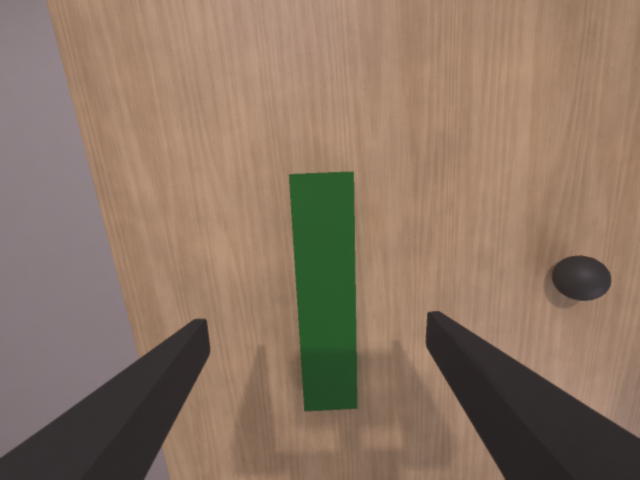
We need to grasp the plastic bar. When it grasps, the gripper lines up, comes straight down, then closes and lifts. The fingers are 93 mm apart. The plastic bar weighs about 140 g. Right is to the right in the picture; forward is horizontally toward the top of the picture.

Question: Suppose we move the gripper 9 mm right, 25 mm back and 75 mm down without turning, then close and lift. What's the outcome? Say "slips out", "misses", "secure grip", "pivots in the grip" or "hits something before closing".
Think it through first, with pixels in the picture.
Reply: Open fingertips: (262, 307) and (396, 303)
Their height above the table: 28 mm
Way in: clear.
Between the pads: nothing. They close 7 mm short of it.
Answer: misses
